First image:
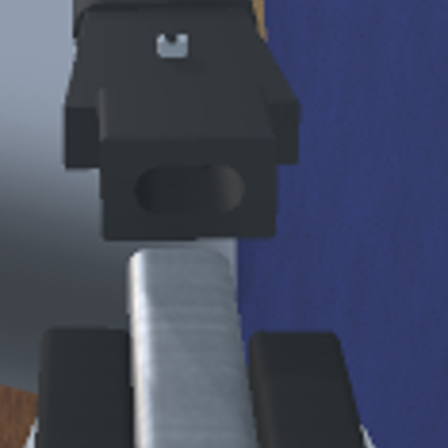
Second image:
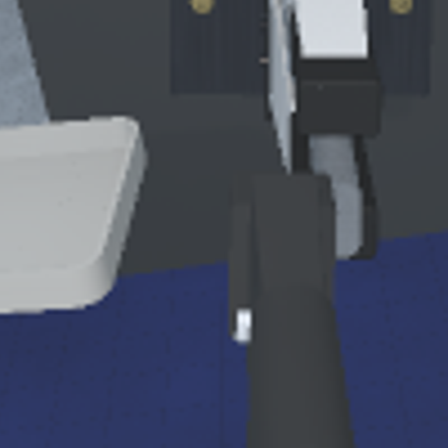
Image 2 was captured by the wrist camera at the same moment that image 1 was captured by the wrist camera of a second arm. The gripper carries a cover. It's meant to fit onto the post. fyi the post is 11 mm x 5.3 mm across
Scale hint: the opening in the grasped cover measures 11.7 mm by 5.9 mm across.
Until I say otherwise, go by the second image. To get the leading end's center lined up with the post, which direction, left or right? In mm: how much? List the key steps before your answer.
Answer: Leading end at (278, 235), post at (341, 221)
Gap along the axis ≈ 2.1 mm
Pushed straight on, it lands at (278, 227)
Its miss has a component of 63.2 px left
Scale that way ≈ 7.6 px/mm
Offset = 63.2 / 7.6 = 8.3 mm
Answer: 8.3 mm right

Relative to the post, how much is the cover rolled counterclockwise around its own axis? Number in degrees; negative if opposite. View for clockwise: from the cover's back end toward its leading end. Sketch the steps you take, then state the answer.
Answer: Across its leading end, its midline runs from (228, 234) to (328, 236)
Matched to the post, that would run from (228, 235) to (328, 236)
So it's rolled about 1° clockwise
Answer: -1

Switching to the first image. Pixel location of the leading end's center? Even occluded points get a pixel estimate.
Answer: (189, 190)

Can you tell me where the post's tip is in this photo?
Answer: (179, 269)

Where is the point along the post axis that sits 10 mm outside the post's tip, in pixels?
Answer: (173, 206)

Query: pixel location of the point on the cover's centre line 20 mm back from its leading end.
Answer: (173, 84)

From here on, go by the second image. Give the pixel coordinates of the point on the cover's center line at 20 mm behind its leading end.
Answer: (285, 321)

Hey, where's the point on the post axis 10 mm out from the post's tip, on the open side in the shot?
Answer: (346, 262)

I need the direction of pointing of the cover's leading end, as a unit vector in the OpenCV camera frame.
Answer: [0.03, -0.27, 0.96]

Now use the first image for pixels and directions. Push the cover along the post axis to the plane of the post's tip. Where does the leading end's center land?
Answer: (190, 203)
